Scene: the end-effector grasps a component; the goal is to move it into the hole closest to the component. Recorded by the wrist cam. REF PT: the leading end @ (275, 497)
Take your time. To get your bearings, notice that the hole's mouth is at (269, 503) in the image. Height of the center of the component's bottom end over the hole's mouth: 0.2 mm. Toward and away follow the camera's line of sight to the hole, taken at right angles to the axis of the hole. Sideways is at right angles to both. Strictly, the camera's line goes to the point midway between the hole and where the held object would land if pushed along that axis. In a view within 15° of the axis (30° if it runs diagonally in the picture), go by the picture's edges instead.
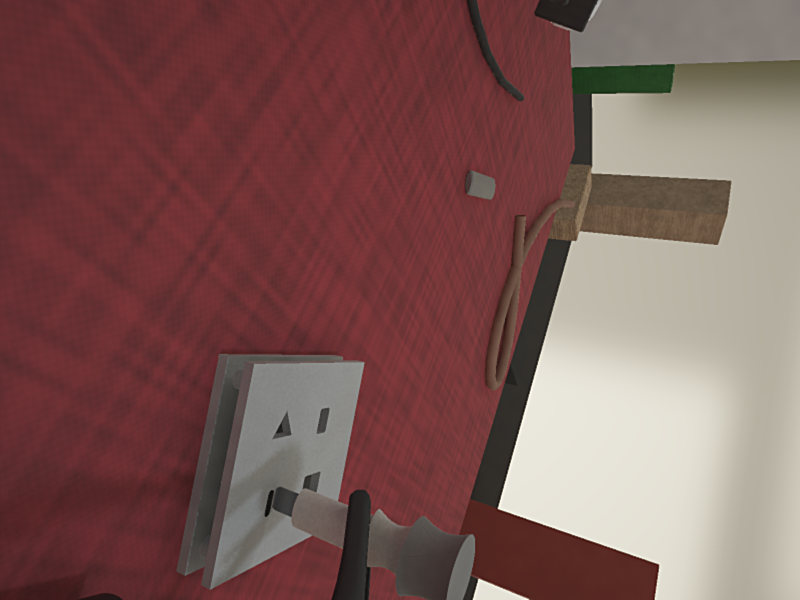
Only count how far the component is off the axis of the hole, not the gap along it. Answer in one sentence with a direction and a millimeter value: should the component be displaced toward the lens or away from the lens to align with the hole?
It should be displaced 1.3 mm toward the lens.
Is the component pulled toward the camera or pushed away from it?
pushed
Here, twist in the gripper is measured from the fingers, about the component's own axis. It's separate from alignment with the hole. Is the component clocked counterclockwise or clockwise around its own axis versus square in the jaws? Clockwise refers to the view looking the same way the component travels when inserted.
Clockwise
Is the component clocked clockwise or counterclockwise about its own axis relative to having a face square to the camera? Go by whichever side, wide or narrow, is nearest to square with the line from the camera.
Counterclockwise
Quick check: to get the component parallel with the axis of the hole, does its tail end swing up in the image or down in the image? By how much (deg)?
0°
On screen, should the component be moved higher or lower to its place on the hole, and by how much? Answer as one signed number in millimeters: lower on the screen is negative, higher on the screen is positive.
-1.9 mm
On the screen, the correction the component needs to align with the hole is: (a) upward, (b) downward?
(b) downward
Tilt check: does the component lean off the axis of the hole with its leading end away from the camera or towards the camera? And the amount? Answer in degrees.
Away, 1°
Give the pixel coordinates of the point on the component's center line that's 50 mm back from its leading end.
(454, 572)
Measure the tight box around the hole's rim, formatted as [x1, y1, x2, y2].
[264, 489, 273, 517]
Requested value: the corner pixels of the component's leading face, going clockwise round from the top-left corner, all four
(276, 487), (279, 486), (274, 507), (271, 507)
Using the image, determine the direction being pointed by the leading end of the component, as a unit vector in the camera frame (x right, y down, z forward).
[-0.88, -0.15, 0.46]
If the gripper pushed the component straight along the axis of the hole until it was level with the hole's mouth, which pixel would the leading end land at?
(275, 497)
